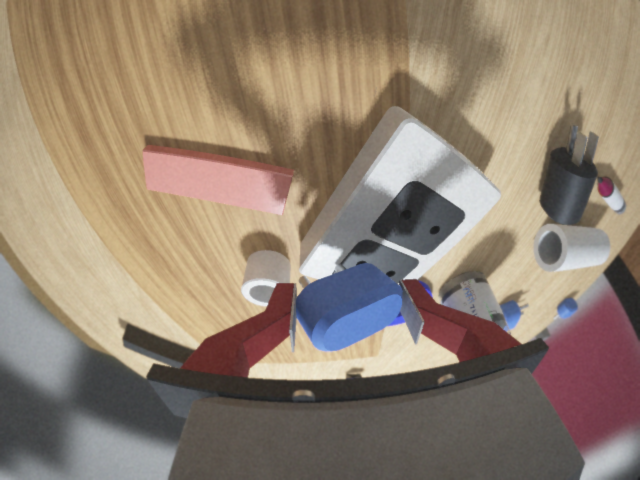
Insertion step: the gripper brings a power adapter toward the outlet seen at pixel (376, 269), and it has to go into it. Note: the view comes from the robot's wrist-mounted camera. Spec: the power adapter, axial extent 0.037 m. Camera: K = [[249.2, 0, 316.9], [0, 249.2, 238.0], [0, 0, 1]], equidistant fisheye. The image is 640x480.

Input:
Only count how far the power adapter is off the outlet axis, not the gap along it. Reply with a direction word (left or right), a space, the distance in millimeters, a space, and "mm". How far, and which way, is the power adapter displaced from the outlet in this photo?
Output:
left 28 mm
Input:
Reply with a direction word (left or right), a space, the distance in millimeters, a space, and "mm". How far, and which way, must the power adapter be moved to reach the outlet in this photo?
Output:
right 28 mm
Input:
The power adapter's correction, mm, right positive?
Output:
28 mm
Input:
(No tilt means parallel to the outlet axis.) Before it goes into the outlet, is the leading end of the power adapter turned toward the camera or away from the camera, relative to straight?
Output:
away
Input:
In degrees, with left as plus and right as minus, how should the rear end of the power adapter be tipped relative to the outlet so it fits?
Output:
+27°
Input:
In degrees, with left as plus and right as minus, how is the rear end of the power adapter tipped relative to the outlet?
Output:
-27°
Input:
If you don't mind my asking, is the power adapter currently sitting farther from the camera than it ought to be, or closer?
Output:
closer
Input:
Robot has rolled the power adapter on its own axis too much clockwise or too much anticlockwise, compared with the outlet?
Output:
anticlockwise
